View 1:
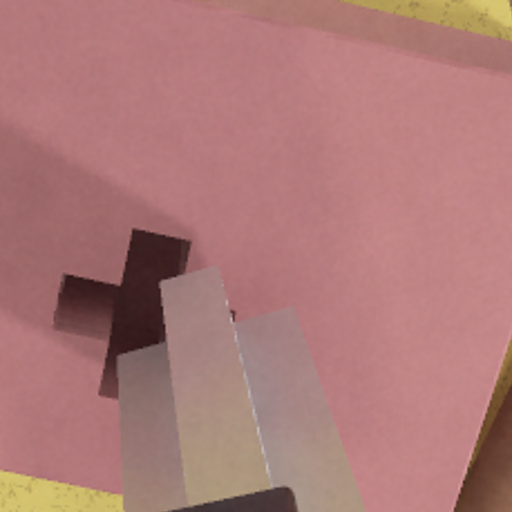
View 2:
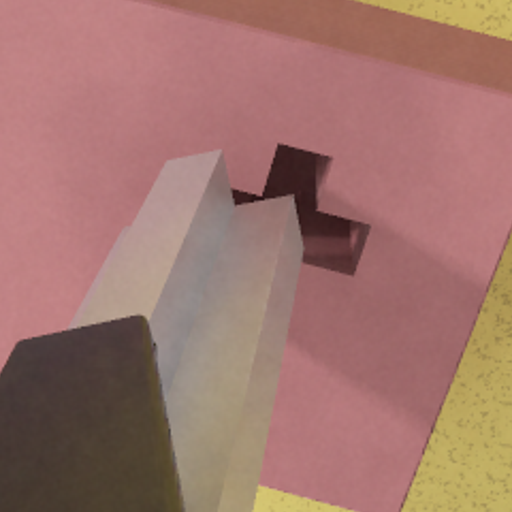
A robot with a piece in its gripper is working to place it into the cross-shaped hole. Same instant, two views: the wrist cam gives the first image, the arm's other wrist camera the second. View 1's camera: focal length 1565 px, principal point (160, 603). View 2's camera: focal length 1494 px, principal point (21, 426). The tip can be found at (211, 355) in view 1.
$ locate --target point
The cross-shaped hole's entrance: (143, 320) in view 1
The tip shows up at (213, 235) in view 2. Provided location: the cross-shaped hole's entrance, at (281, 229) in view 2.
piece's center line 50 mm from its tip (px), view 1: (235, 479)
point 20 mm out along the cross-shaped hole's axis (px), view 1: (139, 358)
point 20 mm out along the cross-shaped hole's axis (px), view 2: (279, 267)
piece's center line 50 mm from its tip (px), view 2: (174, 339)
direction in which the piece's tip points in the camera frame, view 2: [0.23, -0.42, 0.88]
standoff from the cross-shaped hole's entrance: 12 mm
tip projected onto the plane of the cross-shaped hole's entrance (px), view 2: (217, 214)
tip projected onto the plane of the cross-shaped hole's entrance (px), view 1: (211, 333)

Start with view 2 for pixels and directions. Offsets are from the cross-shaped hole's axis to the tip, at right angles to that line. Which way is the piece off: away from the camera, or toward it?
toward

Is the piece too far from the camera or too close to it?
Too close to the camera, by 2 mm.

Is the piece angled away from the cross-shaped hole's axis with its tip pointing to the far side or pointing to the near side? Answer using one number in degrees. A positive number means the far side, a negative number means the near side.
1

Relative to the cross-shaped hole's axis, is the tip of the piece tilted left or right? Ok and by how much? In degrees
right, 4°

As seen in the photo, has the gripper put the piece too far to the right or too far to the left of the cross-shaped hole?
It has put it too far to the left.

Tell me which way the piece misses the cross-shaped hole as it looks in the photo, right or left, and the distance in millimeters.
Left, 12 millimeters

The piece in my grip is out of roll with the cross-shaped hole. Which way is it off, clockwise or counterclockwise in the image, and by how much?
Counterclockwise, by 28°.

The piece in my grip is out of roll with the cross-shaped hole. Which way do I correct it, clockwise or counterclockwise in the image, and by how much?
Clockwise, by 28°.

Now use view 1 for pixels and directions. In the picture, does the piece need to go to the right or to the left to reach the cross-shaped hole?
It needs to go to the left.

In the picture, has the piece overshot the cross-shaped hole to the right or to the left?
It has overshot to the right.
